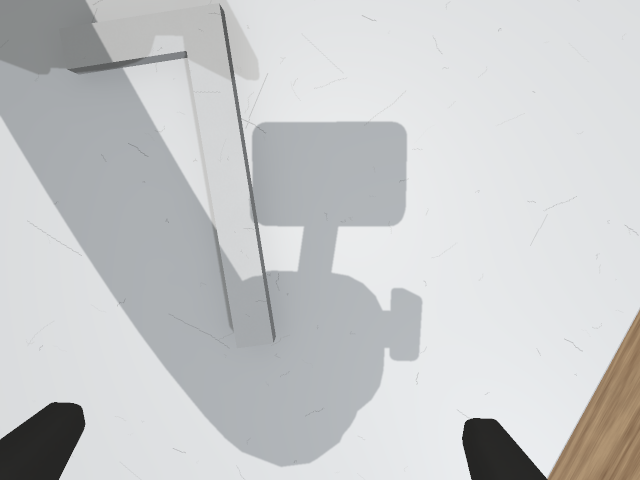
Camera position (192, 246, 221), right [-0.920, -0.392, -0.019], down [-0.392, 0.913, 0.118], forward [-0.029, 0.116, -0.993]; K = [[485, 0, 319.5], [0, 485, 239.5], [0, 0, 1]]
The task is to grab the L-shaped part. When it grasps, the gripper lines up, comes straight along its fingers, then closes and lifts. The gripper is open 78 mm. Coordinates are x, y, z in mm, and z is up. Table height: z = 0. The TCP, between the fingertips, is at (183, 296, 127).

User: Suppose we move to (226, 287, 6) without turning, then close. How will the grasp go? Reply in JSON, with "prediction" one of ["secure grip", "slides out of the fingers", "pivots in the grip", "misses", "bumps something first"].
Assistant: {"prediction": "secure grip"}

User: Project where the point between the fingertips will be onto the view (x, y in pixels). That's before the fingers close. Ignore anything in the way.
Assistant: (224, 237)

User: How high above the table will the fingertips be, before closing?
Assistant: 6 mm

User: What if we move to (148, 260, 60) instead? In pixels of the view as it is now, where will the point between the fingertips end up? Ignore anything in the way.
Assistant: (434, 272)

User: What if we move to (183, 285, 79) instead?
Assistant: (304, 313)
